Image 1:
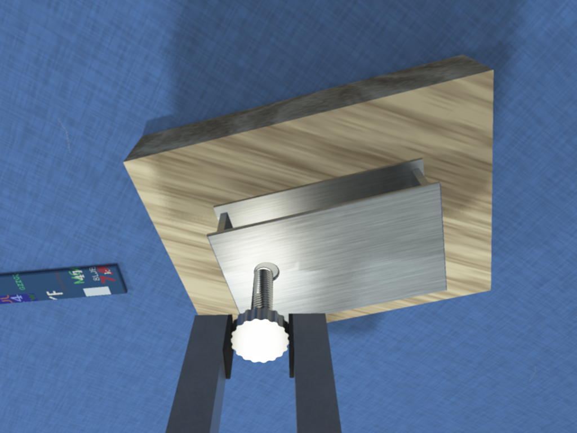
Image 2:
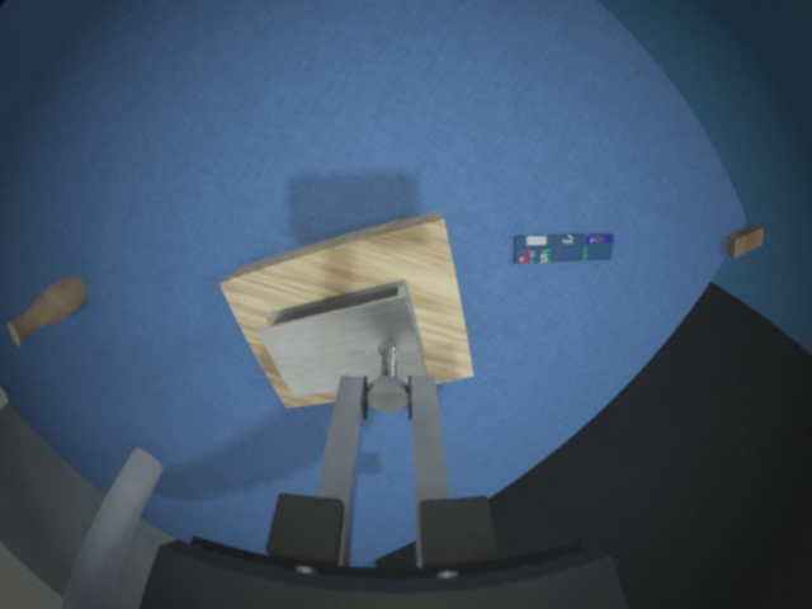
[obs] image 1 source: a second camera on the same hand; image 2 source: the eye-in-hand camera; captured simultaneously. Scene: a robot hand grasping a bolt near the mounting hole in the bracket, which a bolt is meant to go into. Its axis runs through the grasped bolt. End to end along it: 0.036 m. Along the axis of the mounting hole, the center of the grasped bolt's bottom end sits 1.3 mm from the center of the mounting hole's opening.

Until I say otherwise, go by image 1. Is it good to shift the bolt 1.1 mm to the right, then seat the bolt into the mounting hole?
Not yet. Swing the bolt's back end 2° further from the camera, pivoting on its tip. Then make that move, and guide it straight in.
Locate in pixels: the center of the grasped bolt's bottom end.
(263, 274)
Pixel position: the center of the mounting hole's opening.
(266, 272)
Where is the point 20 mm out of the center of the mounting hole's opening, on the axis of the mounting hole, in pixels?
(265, 307)
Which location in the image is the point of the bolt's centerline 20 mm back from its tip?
(261, 308)
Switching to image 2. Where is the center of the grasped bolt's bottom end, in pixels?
(389, 351)
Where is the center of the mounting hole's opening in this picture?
(387, 349)
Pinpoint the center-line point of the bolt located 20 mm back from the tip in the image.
(388, 375)
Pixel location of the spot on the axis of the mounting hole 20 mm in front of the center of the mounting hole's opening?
(386, 372)
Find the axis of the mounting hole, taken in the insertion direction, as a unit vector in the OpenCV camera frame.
[-0.01, -0.45, 0.89]
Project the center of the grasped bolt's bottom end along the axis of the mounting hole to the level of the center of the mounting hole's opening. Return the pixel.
(389, 349)
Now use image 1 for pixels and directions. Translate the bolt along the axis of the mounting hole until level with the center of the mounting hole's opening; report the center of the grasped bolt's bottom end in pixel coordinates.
(263, 272)
